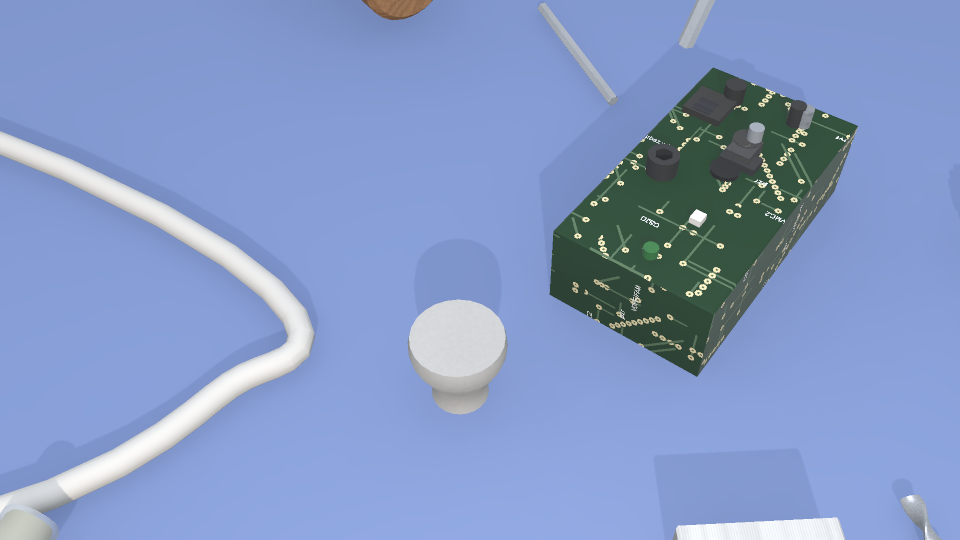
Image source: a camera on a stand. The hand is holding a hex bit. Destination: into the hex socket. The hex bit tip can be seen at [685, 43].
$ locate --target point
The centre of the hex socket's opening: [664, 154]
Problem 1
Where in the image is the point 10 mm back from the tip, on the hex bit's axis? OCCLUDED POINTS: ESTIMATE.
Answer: [703, 6]
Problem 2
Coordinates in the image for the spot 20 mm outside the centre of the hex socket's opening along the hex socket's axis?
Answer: [676, 83]
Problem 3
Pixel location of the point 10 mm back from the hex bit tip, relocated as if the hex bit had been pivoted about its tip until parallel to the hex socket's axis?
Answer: [692, 1]
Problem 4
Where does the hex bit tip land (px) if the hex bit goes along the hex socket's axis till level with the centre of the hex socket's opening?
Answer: [666, 150]
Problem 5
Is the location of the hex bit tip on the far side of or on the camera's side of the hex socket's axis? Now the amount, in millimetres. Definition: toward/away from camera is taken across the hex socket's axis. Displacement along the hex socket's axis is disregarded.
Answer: far side, 1.5 mm
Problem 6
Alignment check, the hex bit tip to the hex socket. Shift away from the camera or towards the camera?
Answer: towards
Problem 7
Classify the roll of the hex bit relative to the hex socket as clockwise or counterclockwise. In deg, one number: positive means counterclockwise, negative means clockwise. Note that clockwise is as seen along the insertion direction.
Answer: 1.0
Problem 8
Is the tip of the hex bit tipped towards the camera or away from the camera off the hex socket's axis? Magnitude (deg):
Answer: away, 5.1°
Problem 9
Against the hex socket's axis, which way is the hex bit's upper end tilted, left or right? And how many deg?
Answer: right, 12.3°
